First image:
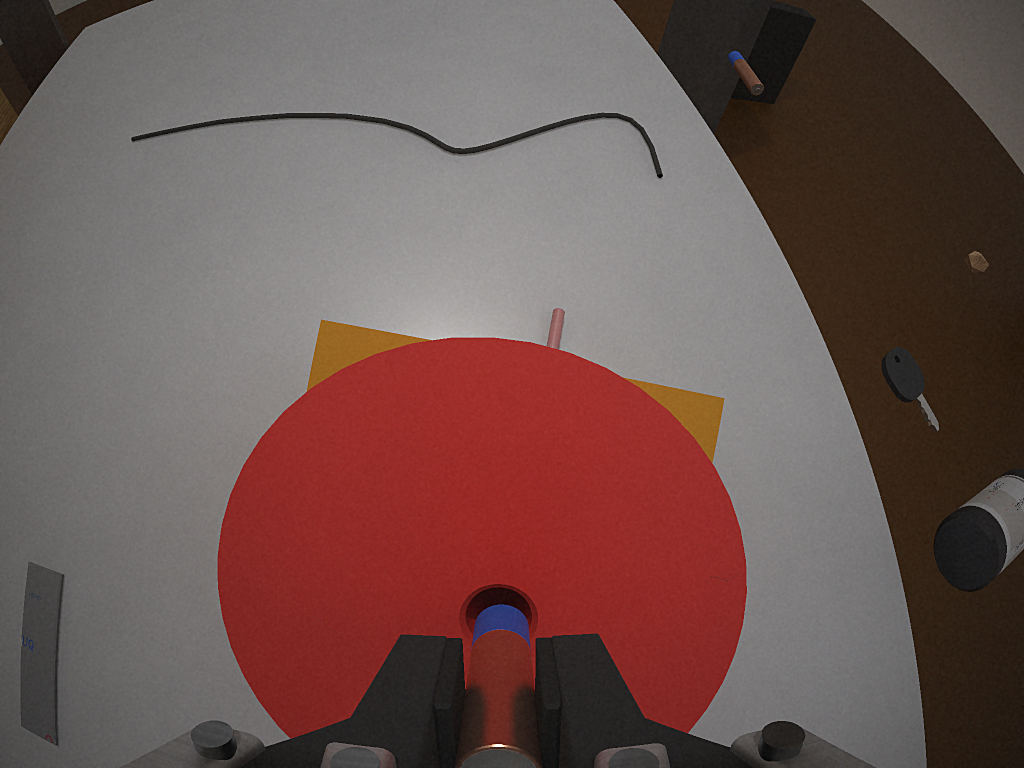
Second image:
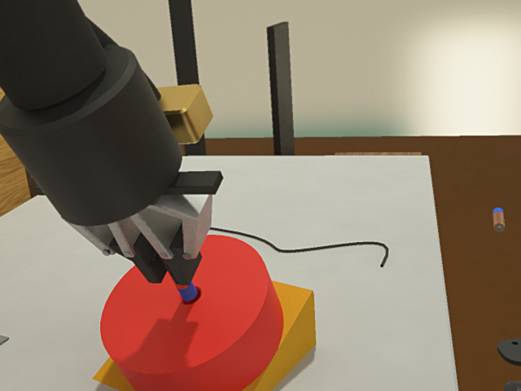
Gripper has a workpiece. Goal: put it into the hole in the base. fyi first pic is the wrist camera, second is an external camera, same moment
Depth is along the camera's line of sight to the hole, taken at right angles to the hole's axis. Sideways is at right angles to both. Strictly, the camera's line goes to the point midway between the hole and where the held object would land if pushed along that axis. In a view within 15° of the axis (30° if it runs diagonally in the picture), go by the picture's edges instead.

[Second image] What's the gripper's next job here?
Move the workpiece 1.1 mm away from the camera. Then slide it straight in.
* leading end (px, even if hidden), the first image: [501, 627]
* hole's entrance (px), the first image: [498, 619]
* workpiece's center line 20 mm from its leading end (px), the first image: [500, 679]
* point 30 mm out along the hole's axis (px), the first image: [495, 702]
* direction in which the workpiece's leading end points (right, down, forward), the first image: [0.00, 0.04, 1.00]
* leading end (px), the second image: [189, 294]
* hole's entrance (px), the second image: [190, 295]
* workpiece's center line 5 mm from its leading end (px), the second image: [186, 289]
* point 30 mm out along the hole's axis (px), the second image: [173, 263]
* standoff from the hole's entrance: 1.7 mm
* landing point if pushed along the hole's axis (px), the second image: [190, 296]
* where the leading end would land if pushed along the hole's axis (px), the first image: [501, 624]
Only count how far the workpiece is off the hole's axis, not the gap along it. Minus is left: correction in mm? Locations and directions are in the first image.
-0.6 mm
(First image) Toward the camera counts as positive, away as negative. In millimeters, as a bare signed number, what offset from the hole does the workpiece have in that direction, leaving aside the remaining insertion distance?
-1.0
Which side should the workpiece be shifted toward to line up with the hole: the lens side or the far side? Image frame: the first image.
the lens side
